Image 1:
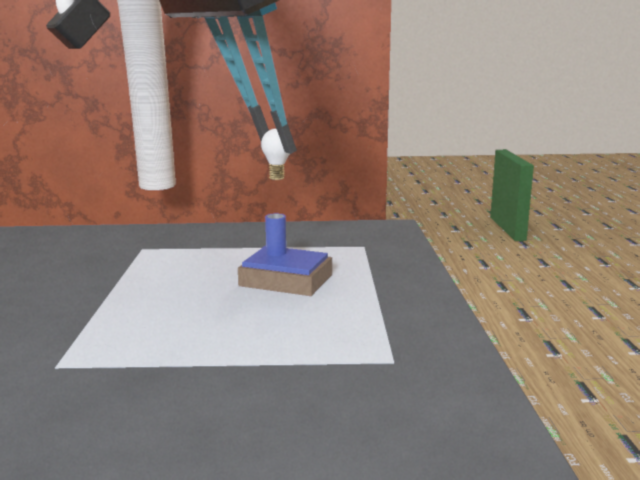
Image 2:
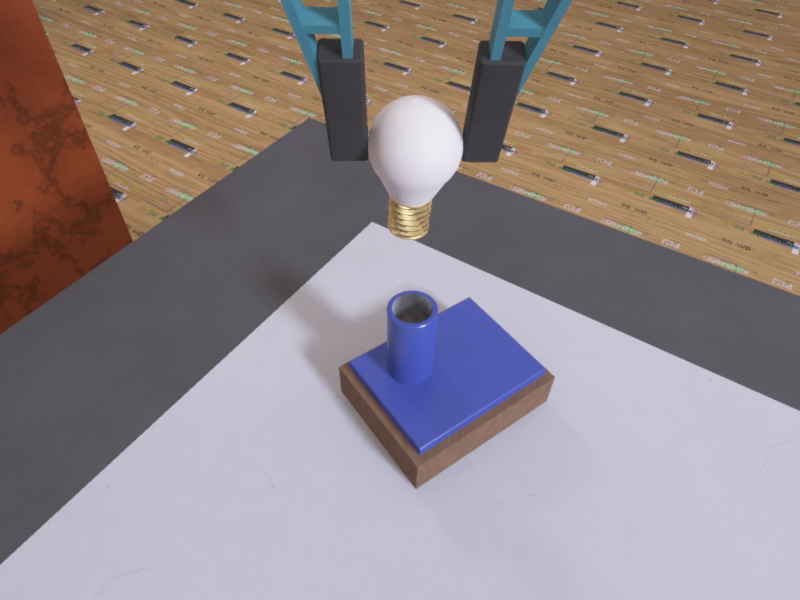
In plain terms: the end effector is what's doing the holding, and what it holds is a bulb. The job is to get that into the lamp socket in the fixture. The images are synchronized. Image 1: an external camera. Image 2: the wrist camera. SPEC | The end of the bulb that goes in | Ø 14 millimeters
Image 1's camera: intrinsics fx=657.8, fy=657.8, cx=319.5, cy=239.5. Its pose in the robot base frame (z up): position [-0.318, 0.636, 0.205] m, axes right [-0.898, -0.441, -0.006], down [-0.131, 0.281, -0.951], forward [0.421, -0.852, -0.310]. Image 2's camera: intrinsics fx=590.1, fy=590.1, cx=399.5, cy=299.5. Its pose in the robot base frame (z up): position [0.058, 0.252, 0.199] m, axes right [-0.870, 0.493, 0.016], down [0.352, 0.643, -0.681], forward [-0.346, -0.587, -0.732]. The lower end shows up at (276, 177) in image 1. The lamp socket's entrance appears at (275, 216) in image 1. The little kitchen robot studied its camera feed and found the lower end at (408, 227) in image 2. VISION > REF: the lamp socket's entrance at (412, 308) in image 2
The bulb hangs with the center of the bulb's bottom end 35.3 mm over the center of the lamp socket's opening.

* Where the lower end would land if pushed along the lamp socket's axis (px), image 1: (277, 214)
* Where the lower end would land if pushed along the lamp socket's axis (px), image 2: (405, 299)
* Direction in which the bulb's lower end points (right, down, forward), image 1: [-0.02, 0.94, 0.34]
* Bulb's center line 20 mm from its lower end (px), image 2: (412, 176)
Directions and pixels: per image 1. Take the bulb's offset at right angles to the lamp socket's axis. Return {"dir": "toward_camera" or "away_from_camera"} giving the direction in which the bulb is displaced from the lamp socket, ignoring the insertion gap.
{"dir": "away_from_camera"}
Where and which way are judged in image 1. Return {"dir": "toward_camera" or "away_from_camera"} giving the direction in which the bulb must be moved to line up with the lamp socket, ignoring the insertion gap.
{"dir": "toward_camera"}
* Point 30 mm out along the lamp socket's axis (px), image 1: (274, 184)
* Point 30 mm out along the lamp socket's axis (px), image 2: (415, 247)
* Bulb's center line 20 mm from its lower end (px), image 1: (276, 156)
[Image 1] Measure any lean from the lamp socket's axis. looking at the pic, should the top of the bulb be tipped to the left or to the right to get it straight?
left
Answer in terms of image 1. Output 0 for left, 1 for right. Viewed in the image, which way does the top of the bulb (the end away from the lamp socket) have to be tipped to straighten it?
0
